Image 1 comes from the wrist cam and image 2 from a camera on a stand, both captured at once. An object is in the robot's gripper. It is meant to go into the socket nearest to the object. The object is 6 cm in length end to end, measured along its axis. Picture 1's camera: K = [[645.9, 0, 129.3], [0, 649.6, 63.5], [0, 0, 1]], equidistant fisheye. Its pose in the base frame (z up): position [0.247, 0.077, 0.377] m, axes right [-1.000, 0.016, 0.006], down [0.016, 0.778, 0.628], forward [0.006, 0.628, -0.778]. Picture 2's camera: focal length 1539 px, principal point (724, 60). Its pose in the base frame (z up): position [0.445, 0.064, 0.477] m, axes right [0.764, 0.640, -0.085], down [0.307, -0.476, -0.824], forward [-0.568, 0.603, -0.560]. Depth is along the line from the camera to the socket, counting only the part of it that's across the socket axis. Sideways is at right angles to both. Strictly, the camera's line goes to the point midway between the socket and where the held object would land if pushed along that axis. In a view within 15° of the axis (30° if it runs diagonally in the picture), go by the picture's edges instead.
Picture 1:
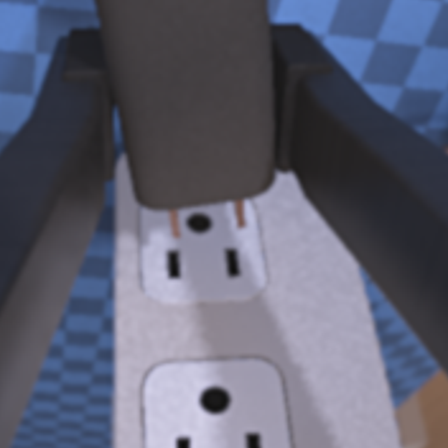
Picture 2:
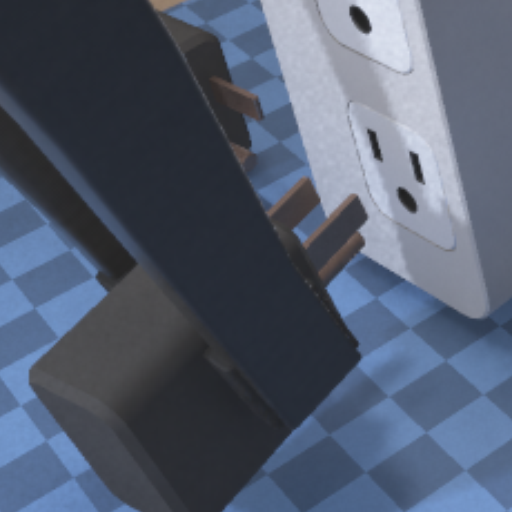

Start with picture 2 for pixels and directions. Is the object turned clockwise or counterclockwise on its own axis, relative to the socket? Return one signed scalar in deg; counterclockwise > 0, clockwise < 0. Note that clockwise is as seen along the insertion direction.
1.7

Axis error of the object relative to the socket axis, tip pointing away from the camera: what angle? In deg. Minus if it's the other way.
0.9

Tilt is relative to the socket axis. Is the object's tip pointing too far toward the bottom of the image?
No

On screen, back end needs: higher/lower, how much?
Higher, 11.3°
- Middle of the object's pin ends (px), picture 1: (204, 205)
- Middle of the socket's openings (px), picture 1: (201, 244)
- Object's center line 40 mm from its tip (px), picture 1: (183, 32)
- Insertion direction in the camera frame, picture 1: [0.02, 0.78, 0.63]
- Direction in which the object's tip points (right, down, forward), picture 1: [0.16, 0.85, 0.51]
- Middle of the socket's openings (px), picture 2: (401, 176)
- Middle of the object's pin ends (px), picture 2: (346, 214)
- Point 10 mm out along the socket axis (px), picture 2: (361, 204)
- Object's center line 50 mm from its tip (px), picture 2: (154, 414)
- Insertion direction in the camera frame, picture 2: [0.64, -0.48, 0.60]
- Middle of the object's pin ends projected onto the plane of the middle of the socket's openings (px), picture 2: (401, 177)
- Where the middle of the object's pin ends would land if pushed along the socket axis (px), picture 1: (200, 244)
